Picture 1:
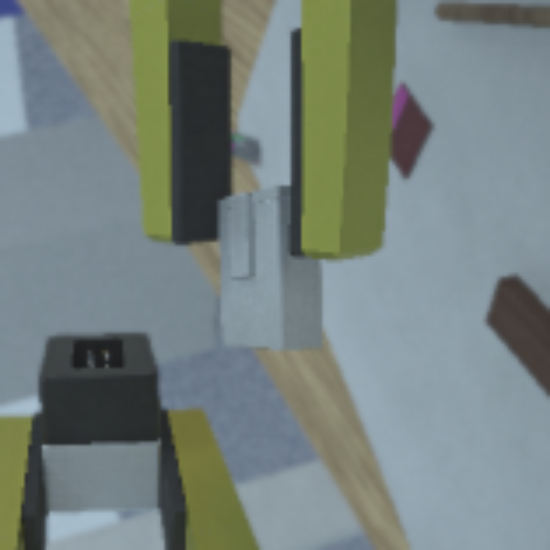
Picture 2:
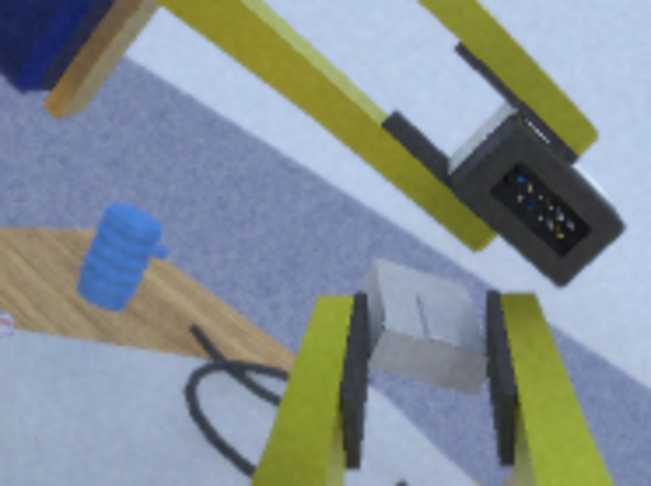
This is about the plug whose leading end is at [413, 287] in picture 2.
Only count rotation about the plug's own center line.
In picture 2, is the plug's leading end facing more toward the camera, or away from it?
away

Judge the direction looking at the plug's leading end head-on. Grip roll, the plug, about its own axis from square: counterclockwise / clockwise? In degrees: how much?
counterclockwise, 25°
